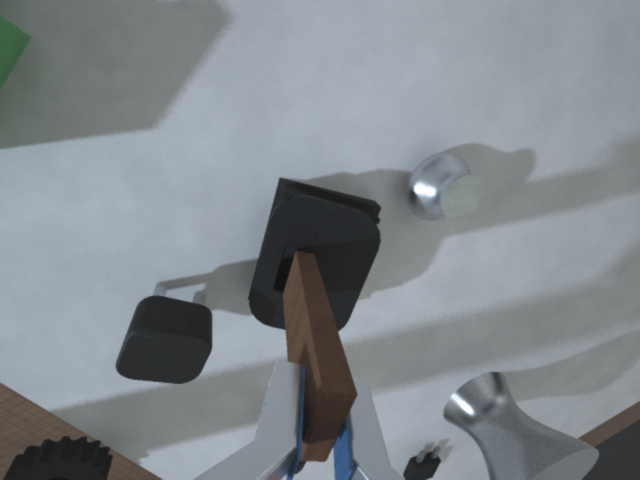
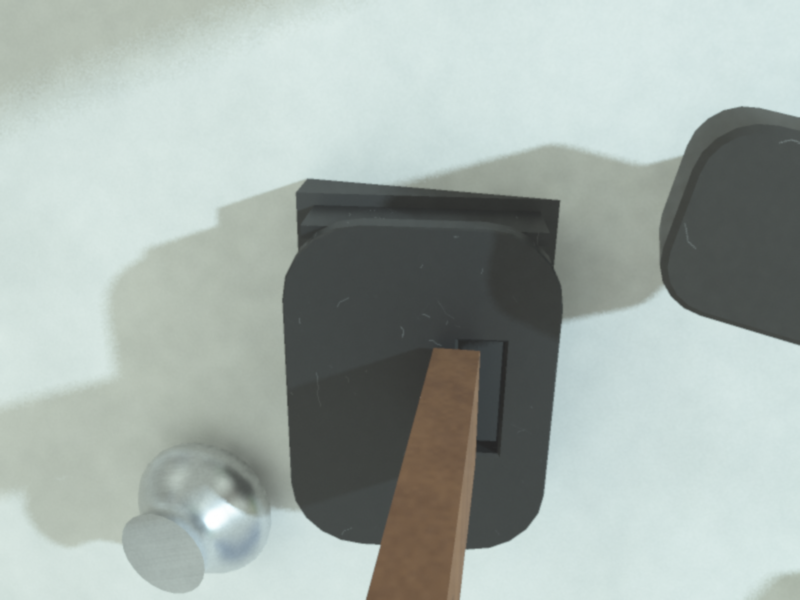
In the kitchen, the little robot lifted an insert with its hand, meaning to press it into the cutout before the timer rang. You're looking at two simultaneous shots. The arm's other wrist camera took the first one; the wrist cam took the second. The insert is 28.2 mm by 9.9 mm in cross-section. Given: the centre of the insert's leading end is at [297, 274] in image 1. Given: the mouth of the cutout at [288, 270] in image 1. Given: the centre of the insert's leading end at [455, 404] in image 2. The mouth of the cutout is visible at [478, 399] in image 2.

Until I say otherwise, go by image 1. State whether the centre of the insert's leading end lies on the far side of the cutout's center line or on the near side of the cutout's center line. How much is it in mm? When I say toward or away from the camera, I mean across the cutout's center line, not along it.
1.0 mm to the far side
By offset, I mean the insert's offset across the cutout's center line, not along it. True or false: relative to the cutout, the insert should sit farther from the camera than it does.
False
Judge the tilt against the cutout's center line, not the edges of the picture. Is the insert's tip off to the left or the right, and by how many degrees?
The left, 5°
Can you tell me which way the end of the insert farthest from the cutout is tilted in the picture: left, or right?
Right
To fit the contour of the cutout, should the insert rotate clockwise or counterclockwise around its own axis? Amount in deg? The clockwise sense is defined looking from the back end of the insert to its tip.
1° clockwise
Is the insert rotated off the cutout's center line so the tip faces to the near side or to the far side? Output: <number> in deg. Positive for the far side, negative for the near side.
-1
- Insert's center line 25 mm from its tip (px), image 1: [302, 301]
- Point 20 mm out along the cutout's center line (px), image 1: [287, 290]
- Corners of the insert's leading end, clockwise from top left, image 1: [297, 252], [311, 254], [298, 294], [285, 292]
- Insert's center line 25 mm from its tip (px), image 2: [444, 468]
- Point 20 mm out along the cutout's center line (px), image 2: [481, 449]
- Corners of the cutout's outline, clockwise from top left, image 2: [458, 341], [505, 343], [497, 455], [452, 452]
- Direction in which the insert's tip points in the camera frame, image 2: [0.16, -0.36, 0.92]
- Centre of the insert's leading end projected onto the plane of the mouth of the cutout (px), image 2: [455, 400]
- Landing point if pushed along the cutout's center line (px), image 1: [297, 272]
